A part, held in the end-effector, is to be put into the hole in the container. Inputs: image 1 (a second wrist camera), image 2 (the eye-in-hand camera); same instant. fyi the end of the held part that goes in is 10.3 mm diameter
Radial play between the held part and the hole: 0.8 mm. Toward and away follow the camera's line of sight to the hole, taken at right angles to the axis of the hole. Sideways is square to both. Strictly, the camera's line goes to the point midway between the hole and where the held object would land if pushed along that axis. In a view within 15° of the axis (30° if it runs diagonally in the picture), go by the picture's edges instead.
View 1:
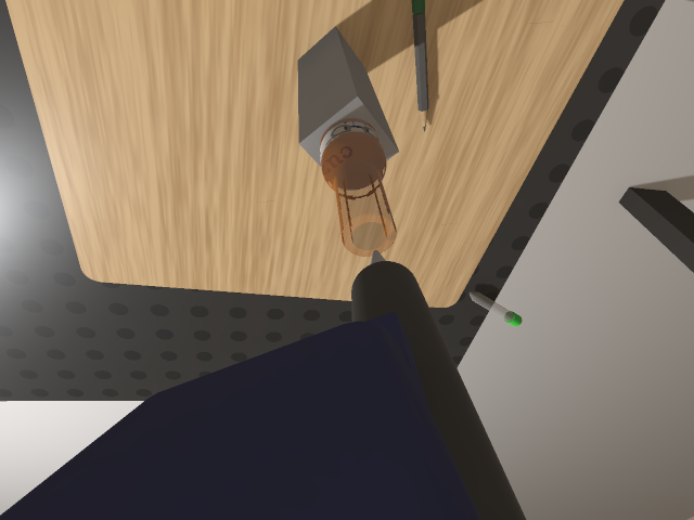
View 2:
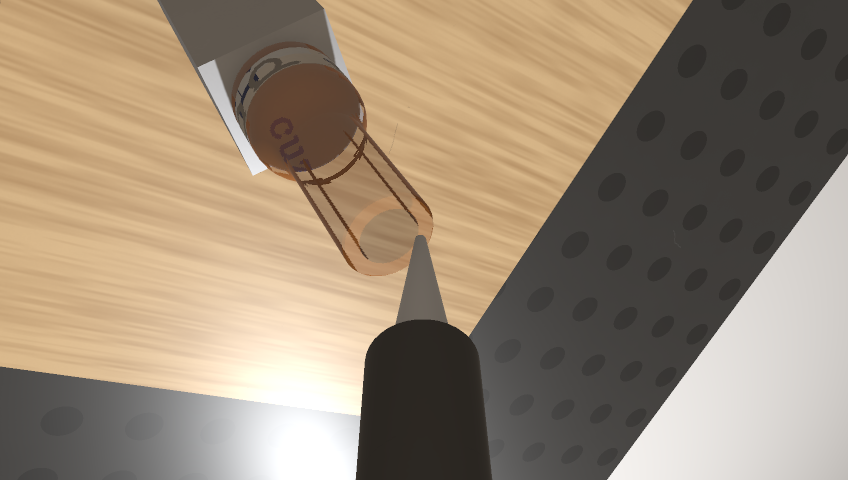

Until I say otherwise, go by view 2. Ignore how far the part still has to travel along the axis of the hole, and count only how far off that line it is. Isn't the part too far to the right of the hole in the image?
Yes

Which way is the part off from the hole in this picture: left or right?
right

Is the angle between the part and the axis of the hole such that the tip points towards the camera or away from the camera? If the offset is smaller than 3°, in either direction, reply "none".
Away

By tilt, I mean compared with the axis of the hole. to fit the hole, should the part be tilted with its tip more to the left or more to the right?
left

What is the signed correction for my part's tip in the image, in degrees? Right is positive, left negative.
-19°
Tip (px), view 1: (375, 252)
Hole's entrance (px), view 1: (369, 236)
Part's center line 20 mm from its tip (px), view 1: (380, 273)
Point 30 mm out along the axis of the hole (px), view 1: (384, 303)
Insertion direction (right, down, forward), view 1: [-0.09, -0.66, 0.75]
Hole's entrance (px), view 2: (389, 236)
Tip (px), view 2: (420, 239)
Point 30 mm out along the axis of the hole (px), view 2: (462, 337)
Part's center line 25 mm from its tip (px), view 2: (421, 323)
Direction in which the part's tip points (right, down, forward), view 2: [-0.01, -0.53, 0.85]
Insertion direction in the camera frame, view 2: [-0.41, -0.53, 0.74]
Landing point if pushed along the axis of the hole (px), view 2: (413, 230)
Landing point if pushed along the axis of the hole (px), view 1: (374, 246)

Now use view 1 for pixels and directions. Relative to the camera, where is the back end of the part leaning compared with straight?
Toward the camera

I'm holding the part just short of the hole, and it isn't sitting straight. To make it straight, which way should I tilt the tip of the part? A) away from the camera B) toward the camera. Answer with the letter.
B
